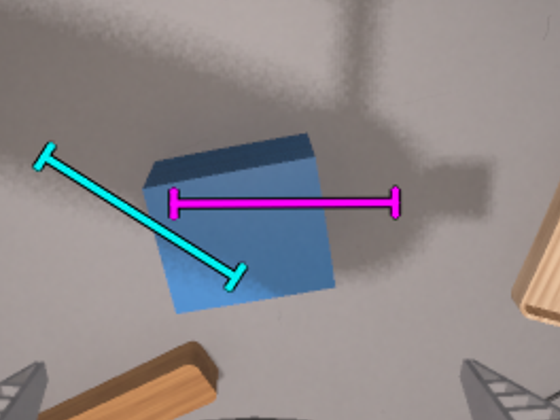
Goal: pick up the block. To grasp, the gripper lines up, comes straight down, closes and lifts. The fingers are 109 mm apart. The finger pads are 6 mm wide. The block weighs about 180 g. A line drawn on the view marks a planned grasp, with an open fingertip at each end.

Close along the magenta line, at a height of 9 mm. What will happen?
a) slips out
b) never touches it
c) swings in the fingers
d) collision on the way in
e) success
d
